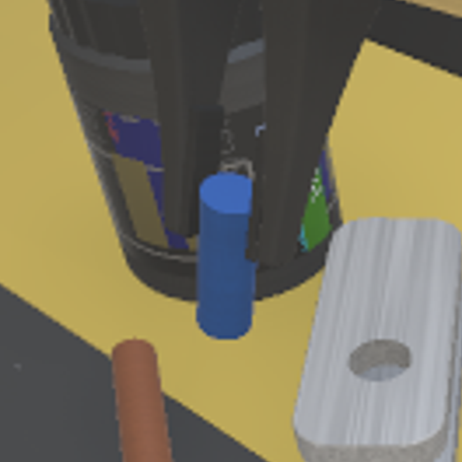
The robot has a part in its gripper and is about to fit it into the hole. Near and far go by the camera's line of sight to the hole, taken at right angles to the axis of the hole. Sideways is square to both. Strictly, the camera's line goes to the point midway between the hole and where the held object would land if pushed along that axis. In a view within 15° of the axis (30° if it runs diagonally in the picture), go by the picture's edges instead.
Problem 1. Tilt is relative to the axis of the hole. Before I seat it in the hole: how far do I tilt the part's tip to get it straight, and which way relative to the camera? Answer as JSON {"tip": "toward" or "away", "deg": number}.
{"tip": "toward", "deg": 11}
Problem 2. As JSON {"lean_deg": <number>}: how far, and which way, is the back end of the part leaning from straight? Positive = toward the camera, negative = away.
{"lean_deg": 11}
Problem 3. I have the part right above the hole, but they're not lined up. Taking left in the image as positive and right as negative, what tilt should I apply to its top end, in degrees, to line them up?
12°
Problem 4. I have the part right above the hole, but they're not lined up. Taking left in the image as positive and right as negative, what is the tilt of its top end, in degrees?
-12°
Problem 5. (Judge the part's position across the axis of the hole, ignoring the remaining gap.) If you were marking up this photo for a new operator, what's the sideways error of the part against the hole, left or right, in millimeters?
Left, 29 mm
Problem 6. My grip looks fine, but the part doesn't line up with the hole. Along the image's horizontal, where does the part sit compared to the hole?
To the left of it.
